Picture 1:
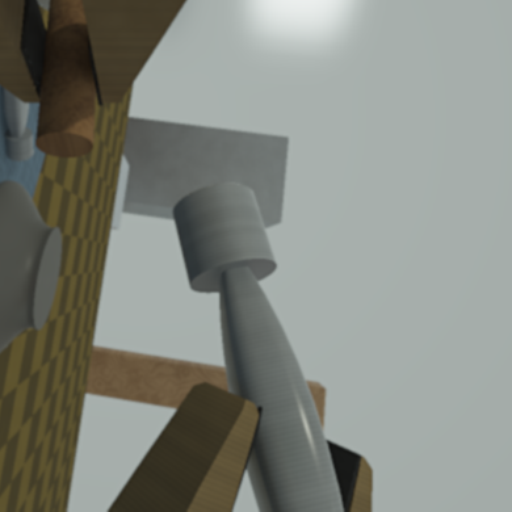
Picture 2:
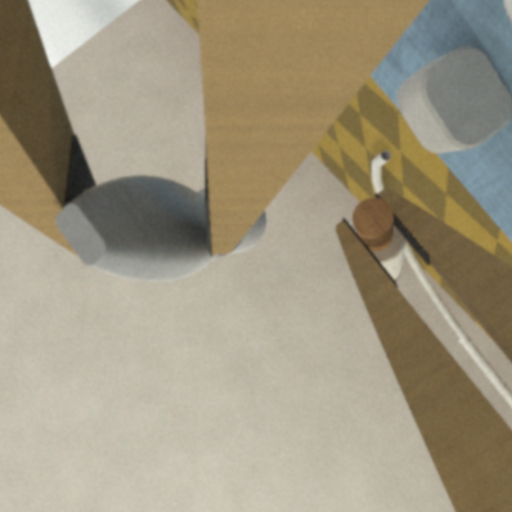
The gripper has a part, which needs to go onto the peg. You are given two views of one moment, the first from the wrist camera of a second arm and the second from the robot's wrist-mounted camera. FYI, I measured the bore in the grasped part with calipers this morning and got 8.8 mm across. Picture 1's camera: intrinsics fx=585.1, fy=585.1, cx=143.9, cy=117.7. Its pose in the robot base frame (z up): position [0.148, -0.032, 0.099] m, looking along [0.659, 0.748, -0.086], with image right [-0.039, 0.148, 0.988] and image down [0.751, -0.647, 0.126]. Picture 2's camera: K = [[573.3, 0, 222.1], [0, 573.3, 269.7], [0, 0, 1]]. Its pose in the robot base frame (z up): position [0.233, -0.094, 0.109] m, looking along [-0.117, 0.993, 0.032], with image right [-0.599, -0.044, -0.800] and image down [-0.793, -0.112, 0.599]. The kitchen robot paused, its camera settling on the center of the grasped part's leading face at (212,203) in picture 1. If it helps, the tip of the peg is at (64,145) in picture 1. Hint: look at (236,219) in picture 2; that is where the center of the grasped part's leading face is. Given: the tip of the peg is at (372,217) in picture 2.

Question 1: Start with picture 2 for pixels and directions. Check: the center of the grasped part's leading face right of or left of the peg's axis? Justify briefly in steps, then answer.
Leading end at (236,219), peg at (372,217)
Gap along the axis ≈ 2.3 mm
Pushed straight on, it lands at (239,221)
Its miss has a component of 133.5 px left
Scale that way ≈ 4.51 px/mm
Offset = 133.5 / 4.51 = 29.6 mm
Final answer: left
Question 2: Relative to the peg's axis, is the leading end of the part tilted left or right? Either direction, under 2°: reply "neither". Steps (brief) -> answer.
Leading end at (236,219)
50 mm back along its center line: (116,231)
If it were straight, that would be at (144,164)
The difference has a component of 30.4 px left
At about 6.38 px/mm, that's 30.4 / 6.38 = 4.8 mm
Its tail end leans asin(4.8 / 50) = 6° that way, so its leading end points right
Final answer: right
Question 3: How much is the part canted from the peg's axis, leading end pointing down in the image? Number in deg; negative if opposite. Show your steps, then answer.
Leading end at (236,219)
50 mm back along its center line: (116,231)
If it were straight, that would be at (144,164)
The difference has a component of 63.7 px down in the image
At about 6.89 px/mm, that's 63.7 / 6.89 = 9.2 mm
Its tail end leans asin(9.2 / 50) = 11° that way, so its leading end points up in the image
Final answer: -11
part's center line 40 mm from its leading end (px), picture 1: (287,467)
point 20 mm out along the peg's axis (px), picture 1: (54,282)
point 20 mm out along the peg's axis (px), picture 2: (368,199)
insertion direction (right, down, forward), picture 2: [0.28, 0.07, 0.96]
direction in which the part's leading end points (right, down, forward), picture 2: [0.37, -0.11, 0.92]
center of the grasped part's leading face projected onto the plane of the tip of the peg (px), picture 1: (211,190)
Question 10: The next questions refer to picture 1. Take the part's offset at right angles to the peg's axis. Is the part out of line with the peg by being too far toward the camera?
No
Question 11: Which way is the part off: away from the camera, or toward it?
away
